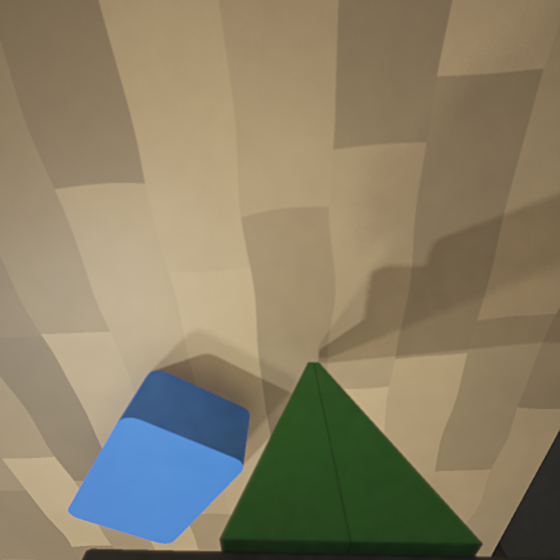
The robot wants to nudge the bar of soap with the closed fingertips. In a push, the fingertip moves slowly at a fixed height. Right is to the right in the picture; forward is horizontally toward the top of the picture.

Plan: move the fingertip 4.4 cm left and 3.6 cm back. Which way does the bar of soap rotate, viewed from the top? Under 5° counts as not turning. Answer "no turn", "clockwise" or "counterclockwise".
no turn

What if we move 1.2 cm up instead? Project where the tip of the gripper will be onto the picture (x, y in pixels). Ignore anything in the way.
[315, 389]

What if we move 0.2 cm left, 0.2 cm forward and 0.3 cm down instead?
[308, 358]

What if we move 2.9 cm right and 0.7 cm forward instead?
[383, 355]

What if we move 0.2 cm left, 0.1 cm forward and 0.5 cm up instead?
[308, 374]
